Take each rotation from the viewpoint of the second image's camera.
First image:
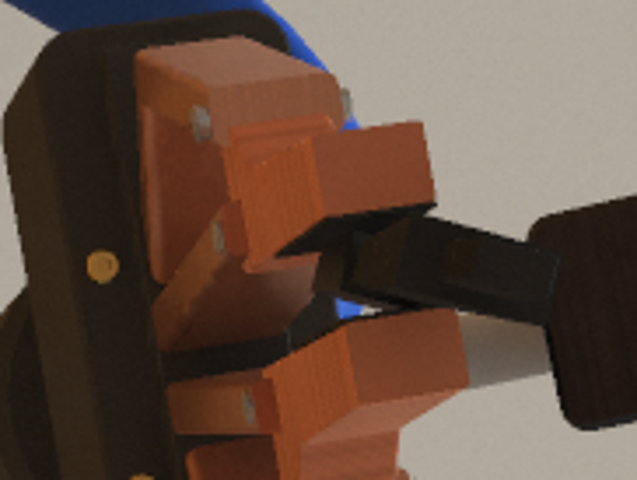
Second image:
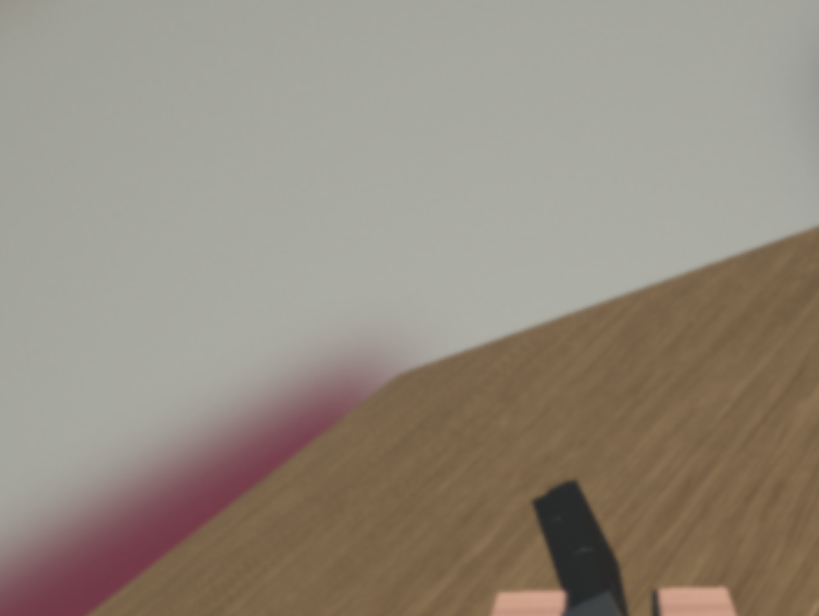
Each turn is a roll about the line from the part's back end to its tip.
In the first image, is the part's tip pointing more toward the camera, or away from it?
toward
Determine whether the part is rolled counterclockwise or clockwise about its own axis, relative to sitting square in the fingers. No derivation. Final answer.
counterclockwise
